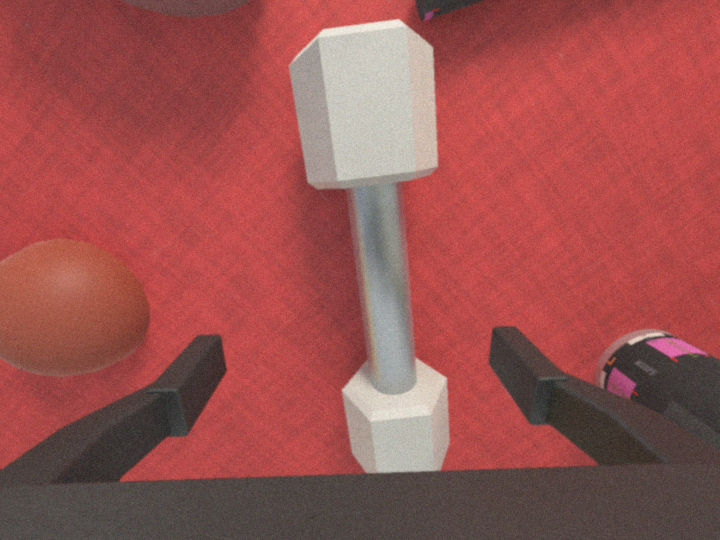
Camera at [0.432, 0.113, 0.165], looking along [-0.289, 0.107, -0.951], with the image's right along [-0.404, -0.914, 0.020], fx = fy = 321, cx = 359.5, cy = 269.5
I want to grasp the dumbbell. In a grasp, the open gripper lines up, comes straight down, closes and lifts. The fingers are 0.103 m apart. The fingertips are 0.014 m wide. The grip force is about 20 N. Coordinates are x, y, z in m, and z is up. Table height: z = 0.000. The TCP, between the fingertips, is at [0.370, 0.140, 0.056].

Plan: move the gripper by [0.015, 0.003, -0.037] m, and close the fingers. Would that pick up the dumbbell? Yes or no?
Yes
